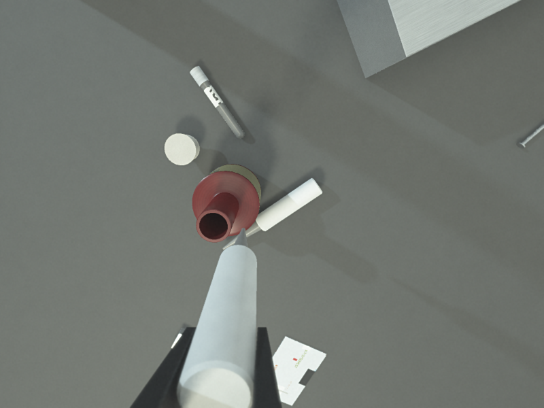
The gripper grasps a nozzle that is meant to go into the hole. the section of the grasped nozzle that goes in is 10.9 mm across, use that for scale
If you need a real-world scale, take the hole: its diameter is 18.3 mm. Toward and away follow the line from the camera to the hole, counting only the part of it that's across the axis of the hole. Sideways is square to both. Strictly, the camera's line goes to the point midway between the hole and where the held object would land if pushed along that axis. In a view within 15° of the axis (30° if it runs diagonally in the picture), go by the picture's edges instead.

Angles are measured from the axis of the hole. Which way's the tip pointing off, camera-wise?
Away from the camera.
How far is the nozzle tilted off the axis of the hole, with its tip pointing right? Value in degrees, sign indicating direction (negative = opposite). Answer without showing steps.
-1
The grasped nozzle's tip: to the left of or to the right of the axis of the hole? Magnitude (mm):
right, 18.3 mm
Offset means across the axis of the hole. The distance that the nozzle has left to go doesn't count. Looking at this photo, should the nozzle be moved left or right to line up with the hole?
It should be moved left.
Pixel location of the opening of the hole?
(213, 226)
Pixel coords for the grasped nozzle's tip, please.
(243, 229)
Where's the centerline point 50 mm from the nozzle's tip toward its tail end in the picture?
(237, 266)
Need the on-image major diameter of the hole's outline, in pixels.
29 px
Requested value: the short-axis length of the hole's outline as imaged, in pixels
26 px
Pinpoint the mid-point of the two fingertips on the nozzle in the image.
(227, 336)
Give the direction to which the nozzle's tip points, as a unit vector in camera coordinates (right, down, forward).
[-0.04, -0.21, 0.98]
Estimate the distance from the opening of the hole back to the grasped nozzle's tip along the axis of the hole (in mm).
1.3 mm
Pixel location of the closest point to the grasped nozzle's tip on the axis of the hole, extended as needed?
(213, 227)
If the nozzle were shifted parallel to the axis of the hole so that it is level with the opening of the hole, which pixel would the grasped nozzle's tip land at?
(243, 228)
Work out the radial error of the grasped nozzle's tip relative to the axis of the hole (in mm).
19.3 mm
